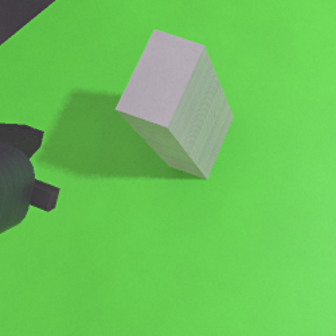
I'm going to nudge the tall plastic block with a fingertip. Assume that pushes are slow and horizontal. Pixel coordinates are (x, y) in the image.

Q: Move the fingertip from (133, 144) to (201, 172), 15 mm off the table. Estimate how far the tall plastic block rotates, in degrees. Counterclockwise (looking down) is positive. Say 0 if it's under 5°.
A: 51
